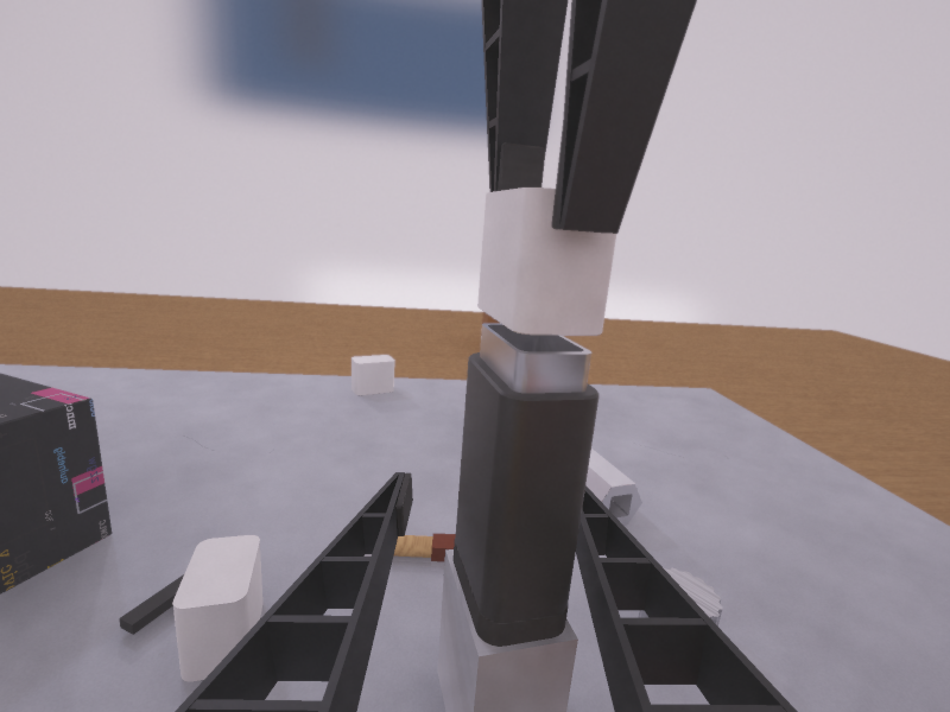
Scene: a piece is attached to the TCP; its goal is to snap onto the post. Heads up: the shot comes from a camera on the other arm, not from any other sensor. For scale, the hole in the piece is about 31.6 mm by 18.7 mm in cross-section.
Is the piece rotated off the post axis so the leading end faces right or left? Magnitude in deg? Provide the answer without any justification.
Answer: 0 degrees
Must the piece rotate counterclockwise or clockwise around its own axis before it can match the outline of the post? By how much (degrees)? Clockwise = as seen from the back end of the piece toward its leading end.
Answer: 0 degrees
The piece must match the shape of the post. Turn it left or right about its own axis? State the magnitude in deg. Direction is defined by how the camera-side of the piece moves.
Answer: 0 degrees
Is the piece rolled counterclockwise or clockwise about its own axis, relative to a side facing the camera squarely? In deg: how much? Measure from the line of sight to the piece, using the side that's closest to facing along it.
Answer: Counterclockwise, 23 degrees
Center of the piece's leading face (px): (534, 319)
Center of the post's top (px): (532, 336)
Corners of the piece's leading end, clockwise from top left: (473, 305), (546, 307), (609, 336), (517, 335)
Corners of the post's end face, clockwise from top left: (479, 322), (541, 324), (596, 354), (519, 354)
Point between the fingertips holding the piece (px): (543, 228)
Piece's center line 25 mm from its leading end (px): (545, 210)
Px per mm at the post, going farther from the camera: 0.9
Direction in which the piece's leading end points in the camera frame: [-0.07, 0.96, 0.26]
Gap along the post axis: 4.3 mm
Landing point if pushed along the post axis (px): (532, 336)
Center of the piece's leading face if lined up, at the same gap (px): (534, 319)
